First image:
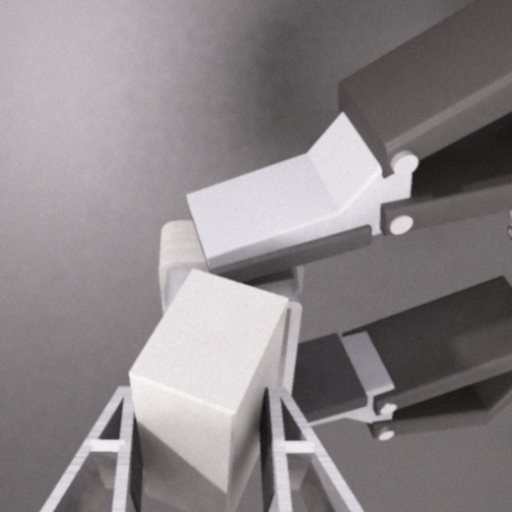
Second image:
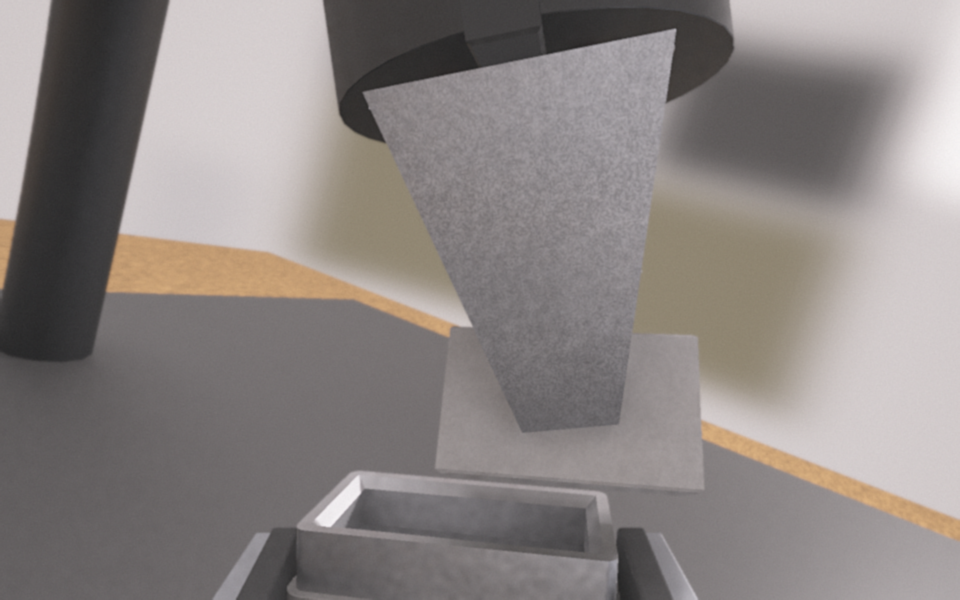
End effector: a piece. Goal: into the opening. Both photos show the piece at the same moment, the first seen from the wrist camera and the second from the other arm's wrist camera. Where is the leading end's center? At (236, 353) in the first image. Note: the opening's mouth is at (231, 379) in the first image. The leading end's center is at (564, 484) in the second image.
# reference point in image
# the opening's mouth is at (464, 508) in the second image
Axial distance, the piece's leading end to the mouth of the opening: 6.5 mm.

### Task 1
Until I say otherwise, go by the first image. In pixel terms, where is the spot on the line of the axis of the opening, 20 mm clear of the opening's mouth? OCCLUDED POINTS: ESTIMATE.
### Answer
(234, 457)

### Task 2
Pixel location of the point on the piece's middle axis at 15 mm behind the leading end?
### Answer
(207, 411)

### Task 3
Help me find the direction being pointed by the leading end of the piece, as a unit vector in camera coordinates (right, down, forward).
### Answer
[0.41, -0.67, 0.61]

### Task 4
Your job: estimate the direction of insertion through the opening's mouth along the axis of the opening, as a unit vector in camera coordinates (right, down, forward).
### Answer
[0.02, -0.72, 0.69]

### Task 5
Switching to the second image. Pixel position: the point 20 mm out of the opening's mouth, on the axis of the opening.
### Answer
(467, 403)

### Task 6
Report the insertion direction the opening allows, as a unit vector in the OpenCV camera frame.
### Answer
[-0.03, 1.00, 0.06]

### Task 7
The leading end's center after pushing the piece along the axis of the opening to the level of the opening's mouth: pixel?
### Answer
(563, 519)

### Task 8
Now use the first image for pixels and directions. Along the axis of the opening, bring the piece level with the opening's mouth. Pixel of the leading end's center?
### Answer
(235, 329)

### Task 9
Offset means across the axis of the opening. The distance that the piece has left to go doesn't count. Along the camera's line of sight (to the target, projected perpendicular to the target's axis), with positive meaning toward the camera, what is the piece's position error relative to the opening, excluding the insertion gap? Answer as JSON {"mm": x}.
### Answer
{"mm": 18.3}

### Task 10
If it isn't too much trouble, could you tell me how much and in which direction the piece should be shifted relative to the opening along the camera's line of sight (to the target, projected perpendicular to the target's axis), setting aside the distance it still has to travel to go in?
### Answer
18.3 mm away from the camera

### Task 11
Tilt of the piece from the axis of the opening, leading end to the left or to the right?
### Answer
right

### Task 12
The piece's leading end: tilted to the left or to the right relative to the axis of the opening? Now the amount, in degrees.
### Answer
23° right

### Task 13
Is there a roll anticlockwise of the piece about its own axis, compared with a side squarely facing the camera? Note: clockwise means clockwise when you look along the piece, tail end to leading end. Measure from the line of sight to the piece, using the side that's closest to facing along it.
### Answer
yes

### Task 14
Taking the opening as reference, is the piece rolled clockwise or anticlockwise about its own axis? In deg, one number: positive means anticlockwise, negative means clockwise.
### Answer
-1

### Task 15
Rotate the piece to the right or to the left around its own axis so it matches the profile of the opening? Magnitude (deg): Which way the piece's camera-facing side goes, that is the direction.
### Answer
1° left

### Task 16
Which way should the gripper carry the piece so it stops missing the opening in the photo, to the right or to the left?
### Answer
It should carry it to the left.

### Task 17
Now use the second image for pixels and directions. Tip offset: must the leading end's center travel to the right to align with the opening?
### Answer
no
